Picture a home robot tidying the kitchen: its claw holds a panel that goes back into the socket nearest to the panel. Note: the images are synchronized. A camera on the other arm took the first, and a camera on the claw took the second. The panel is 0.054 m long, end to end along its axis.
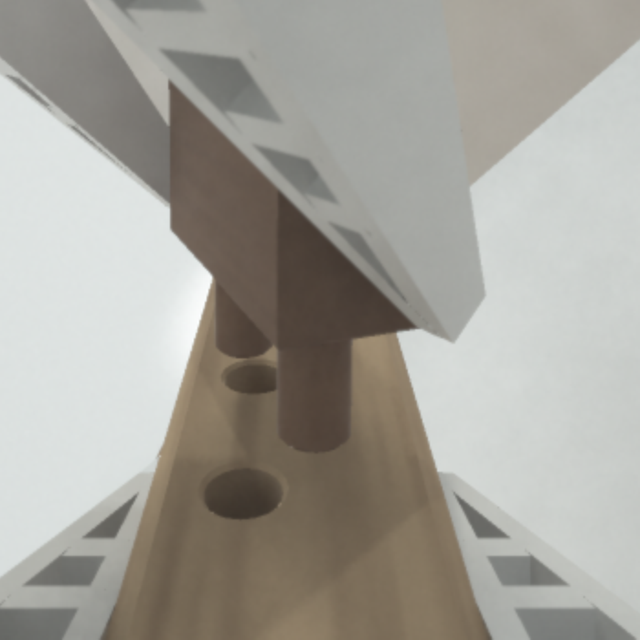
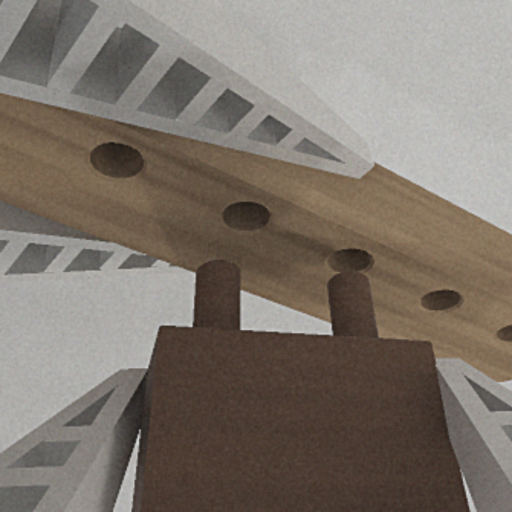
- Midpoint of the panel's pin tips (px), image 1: [274, 386]
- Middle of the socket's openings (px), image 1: [250, 424]
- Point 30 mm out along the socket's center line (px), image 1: [247, 180]
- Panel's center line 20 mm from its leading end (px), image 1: [275, 218]
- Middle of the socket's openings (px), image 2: [300, 242]
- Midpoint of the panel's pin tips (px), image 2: [284, 275]
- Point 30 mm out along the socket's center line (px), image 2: [306, 420]
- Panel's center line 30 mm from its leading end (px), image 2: [296, 471]
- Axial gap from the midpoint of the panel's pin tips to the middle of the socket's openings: 5.6 mm
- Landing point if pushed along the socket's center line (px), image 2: [284, 247]
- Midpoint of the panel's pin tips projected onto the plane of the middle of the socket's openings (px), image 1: [275, 430]

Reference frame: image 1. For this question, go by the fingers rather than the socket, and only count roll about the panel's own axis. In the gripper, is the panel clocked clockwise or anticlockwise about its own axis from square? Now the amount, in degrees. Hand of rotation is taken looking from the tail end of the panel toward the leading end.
Clockwise, 15.6 degrees

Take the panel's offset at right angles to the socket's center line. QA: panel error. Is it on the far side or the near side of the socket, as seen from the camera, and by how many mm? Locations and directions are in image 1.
Near side, 1.4 mm

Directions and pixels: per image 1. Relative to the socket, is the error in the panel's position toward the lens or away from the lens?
Toward the lens

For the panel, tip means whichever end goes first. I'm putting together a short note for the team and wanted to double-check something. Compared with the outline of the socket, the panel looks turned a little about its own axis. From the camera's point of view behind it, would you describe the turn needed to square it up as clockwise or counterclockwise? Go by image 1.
Clockwise

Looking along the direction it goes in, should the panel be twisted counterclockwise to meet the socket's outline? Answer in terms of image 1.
No.

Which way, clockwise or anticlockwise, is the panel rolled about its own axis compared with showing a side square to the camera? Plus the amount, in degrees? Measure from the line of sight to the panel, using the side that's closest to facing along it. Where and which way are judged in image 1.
Anticlockwise, 20.2 degrees

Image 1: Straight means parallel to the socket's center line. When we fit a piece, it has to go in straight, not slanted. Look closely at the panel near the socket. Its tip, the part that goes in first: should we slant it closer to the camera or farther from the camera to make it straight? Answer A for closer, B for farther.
B

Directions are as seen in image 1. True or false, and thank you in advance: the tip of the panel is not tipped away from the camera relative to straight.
True

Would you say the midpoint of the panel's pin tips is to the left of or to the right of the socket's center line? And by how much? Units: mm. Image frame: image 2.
Left, 2.8 mm

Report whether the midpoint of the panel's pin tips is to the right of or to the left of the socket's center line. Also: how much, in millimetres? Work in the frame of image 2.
Left, 2.8 mm
